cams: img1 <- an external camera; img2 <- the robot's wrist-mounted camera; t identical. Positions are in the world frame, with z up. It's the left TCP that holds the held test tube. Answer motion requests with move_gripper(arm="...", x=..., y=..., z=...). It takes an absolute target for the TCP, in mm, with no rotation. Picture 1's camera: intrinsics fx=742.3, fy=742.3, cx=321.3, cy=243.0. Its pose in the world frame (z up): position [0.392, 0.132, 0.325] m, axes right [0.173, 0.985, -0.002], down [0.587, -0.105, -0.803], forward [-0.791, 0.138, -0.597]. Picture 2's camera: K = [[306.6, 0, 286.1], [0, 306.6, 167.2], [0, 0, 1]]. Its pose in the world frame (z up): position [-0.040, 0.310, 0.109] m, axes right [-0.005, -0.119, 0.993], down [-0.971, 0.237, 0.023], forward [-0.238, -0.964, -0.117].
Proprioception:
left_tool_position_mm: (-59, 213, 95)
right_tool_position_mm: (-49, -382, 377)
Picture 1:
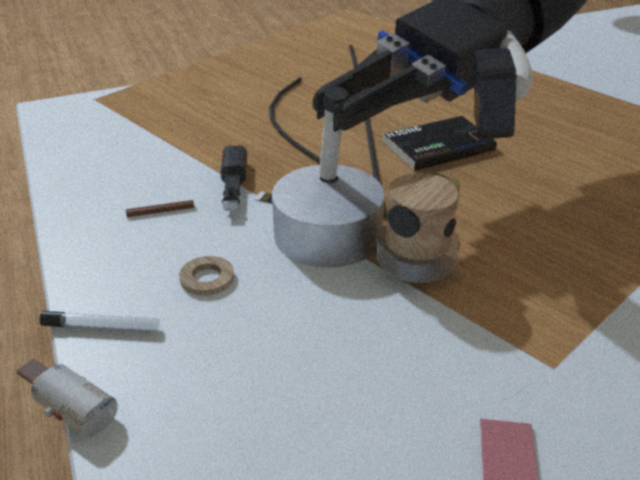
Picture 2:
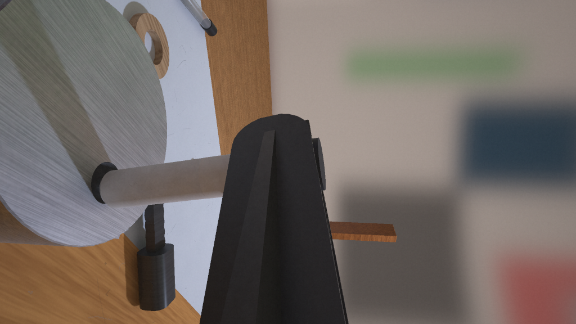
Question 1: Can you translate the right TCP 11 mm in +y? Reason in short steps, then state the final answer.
Now at (-49, -382, 377)
Move by (0, 11, 0)
x: -49 + 0 = -49
y: -382 + 11 = -371
z: 377 + 0 = 377
Answer: move_gripper(arm="right", x=-49, y=-371, z=377)
